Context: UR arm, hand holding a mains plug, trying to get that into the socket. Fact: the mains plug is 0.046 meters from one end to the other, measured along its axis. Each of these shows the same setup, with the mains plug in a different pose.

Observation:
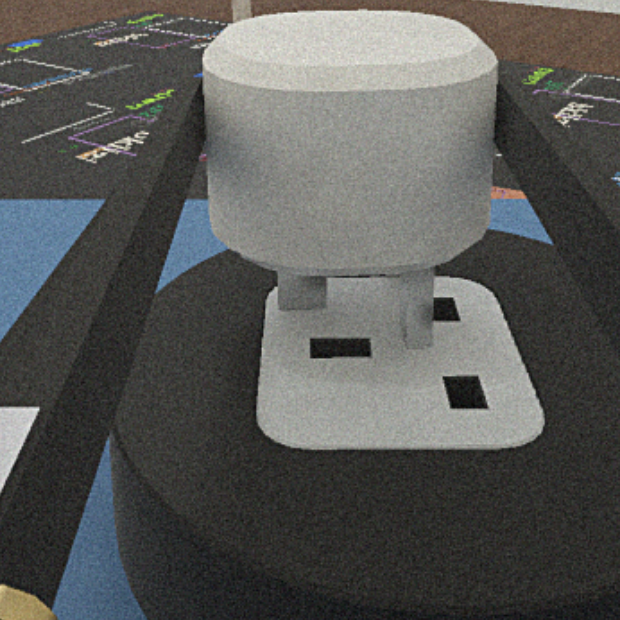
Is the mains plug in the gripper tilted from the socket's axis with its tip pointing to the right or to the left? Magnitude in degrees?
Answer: 0°
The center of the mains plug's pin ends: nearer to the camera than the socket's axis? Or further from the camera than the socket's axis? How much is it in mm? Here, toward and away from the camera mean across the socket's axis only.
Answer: further, 12.0 mm
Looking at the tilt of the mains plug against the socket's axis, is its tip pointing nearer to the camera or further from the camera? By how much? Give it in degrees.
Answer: further, 1°
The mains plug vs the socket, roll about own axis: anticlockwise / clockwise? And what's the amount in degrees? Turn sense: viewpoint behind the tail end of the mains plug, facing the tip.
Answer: anticlockwise, 3°
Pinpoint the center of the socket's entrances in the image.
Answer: (389,347)

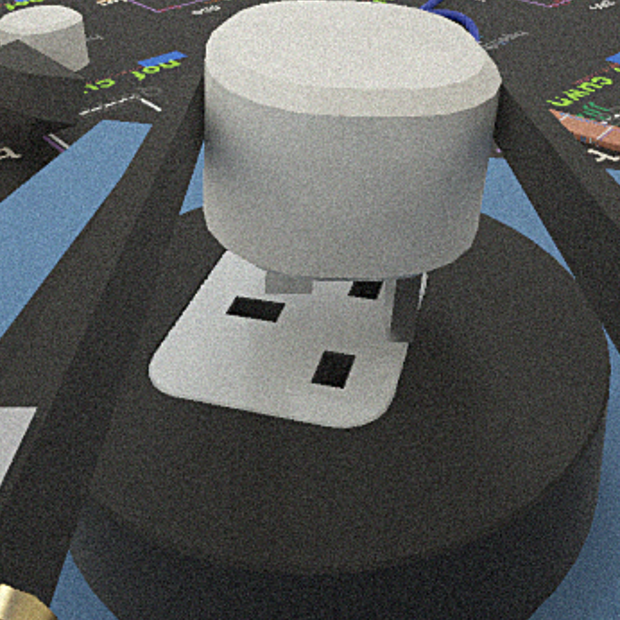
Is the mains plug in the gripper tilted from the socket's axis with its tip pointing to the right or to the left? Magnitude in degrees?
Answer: left, 6°
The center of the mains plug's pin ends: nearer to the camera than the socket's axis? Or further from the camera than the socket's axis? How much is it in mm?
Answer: further, 3.4 mm
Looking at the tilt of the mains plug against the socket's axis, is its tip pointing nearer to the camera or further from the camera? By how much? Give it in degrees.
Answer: further, 2°
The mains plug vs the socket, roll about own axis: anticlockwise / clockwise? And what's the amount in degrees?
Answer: anticlockwise, 22°
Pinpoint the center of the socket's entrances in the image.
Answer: (297,315)

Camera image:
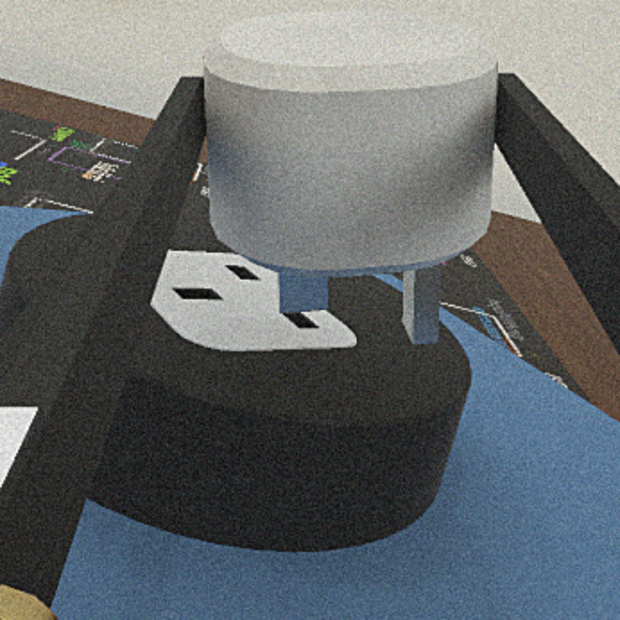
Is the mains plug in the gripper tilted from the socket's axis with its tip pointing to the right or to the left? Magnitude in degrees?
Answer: right, 15°
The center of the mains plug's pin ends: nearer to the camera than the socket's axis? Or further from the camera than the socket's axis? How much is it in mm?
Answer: nearer, 24.2 mm
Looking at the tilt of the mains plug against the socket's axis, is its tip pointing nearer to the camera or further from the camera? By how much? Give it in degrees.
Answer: further, 13°
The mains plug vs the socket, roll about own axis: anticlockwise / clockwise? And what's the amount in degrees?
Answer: clockwise, 26°
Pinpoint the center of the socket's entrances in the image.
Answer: (230,294)

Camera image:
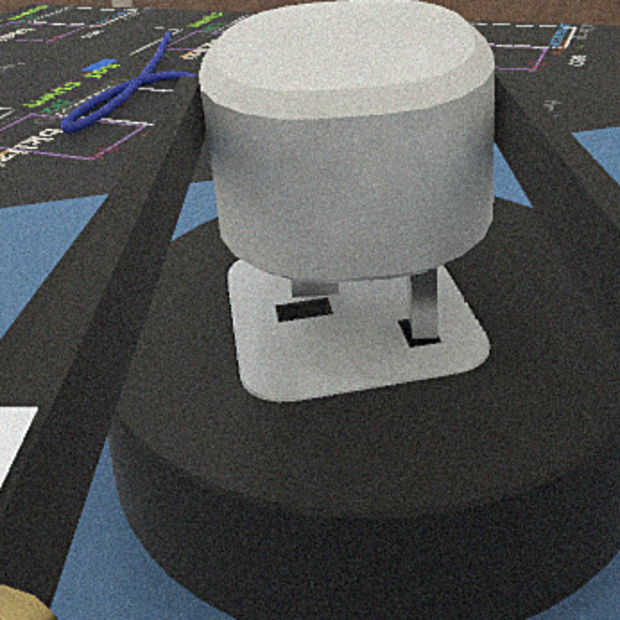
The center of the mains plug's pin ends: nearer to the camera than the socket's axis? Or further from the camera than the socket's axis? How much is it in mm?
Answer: further, 2.0 mm
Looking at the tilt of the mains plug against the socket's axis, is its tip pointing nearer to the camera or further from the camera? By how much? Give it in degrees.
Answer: further, 6°
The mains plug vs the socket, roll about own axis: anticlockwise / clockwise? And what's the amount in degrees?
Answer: clockwise, 9°
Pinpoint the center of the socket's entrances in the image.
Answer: (347,302)

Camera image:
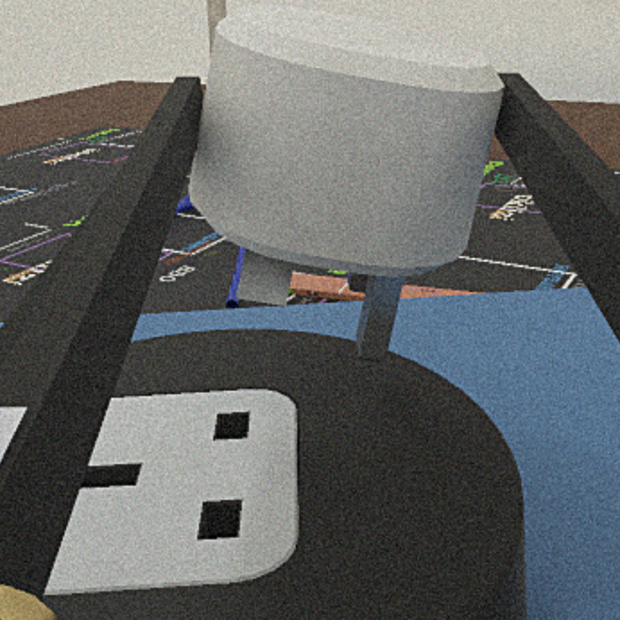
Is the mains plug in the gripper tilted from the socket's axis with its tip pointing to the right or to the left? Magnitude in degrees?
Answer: left, 13°
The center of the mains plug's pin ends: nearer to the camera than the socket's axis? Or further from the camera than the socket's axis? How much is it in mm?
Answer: further, 17.7 mm
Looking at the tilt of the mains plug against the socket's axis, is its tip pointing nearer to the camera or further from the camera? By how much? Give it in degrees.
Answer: further, 5°
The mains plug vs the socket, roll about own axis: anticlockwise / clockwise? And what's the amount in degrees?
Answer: 0°
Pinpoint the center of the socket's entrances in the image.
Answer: (159,472)

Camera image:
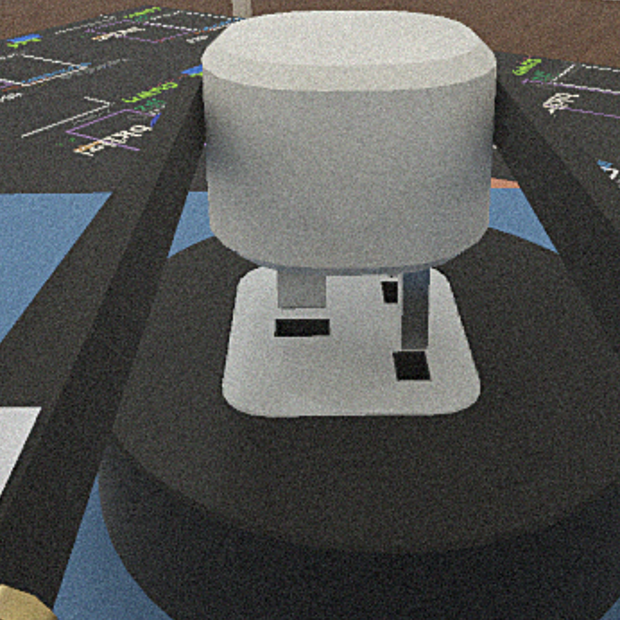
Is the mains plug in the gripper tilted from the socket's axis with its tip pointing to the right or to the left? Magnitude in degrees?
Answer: 0°
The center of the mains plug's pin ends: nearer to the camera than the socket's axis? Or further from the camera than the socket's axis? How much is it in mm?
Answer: 0.0 mm
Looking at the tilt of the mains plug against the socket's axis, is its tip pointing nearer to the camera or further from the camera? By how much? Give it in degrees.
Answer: 0°
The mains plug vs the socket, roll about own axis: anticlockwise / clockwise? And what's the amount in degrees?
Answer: 0°
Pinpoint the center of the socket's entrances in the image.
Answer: (347,327)
